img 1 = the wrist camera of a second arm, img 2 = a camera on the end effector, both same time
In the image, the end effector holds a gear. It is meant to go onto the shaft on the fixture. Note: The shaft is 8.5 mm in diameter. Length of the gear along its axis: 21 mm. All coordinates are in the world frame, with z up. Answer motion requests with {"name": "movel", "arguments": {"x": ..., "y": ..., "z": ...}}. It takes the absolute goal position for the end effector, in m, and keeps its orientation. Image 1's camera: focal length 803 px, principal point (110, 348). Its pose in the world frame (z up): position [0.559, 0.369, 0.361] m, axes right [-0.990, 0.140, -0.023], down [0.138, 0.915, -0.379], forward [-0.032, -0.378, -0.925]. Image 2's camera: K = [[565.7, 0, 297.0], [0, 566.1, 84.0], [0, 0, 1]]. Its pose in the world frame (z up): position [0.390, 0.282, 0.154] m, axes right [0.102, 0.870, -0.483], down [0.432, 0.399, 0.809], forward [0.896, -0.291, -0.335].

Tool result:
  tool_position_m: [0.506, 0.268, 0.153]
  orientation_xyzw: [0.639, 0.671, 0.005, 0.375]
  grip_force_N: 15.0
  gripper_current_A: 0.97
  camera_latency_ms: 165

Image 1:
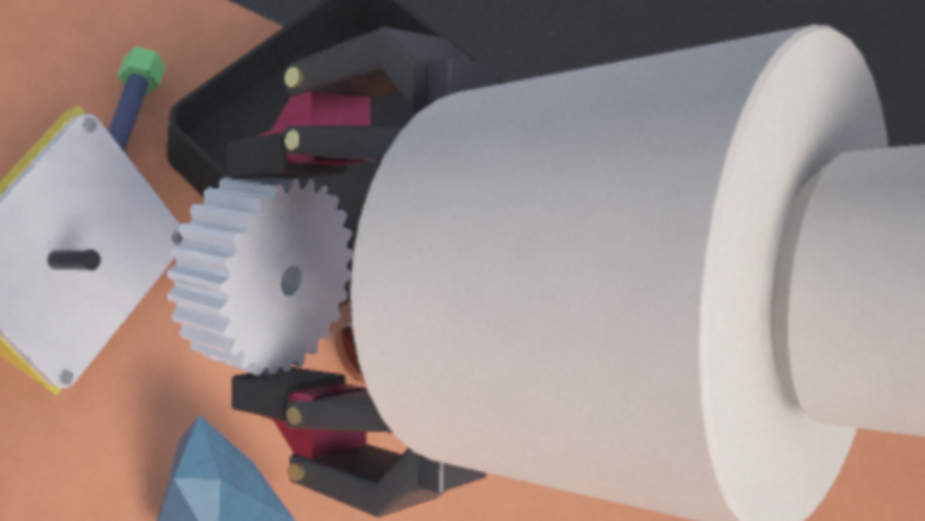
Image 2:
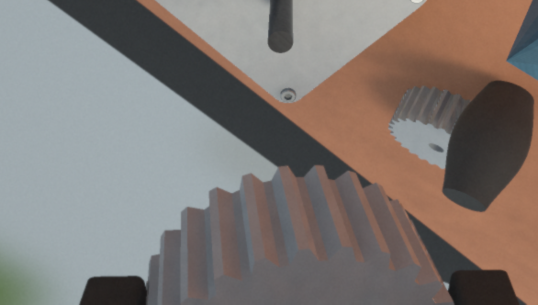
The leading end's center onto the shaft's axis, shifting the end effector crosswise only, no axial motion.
{"name": "movel", "arguments": {"x": 0.504, "y": 0.266, "z": 0.153}}
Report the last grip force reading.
15.0 N
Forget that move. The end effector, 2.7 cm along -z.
{"name": "movel", "arguments": {"x": 0.506, "y": 0.268, "z": 0.126}}
